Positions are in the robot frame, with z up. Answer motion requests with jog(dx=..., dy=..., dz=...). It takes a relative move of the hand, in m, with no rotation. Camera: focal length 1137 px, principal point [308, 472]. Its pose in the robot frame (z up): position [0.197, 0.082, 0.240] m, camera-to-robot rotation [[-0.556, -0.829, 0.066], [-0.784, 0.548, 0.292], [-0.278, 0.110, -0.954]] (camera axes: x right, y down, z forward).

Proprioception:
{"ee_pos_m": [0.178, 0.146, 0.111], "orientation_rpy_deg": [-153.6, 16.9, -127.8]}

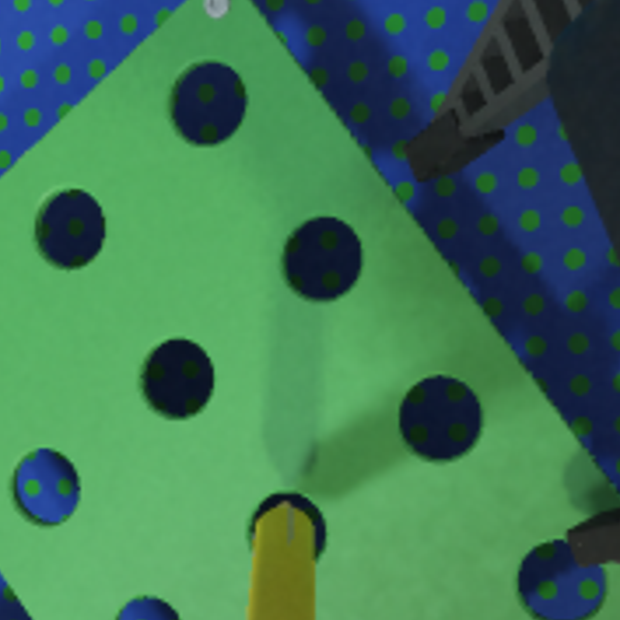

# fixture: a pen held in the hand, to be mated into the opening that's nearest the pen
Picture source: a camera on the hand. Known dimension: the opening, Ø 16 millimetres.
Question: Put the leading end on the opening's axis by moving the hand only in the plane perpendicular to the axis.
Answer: jog(dx=-0.004, dy=0.004, dz=0.000)
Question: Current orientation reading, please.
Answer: [-153.6, 16.9, -127.8]
